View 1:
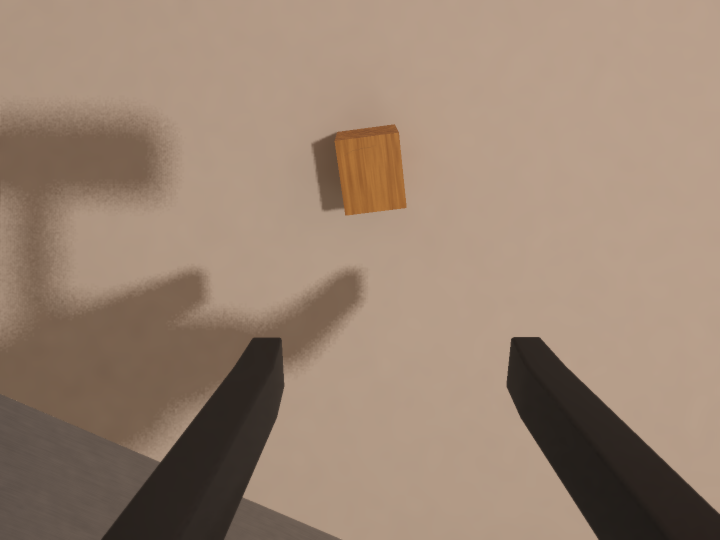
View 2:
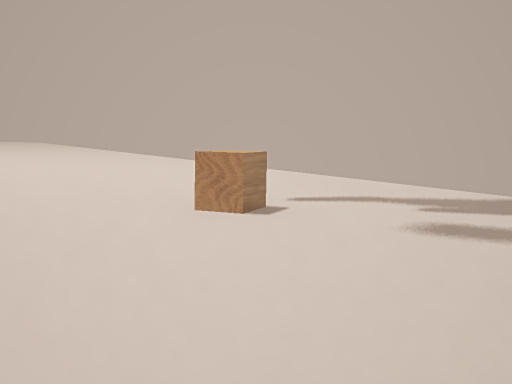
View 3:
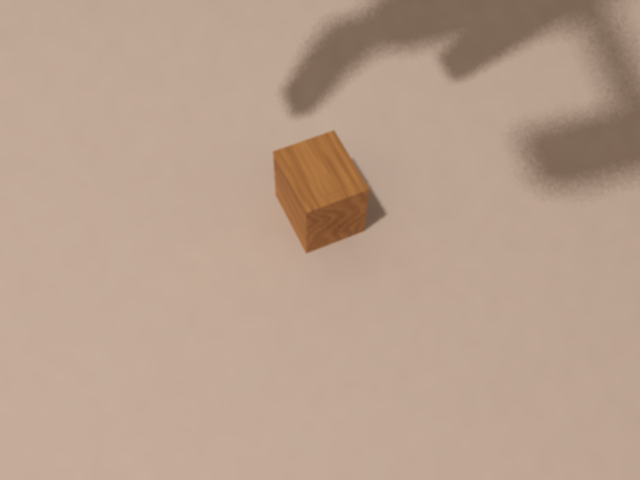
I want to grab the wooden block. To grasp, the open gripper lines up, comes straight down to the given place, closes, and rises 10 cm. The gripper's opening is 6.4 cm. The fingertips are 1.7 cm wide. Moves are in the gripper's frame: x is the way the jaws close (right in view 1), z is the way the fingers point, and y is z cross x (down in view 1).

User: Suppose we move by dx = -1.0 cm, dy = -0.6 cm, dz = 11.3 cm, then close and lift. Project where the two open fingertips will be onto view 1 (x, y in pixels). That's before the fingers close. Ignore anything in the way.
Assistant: (290, 229) and (428, 229)

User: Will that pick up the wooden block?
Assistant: No.
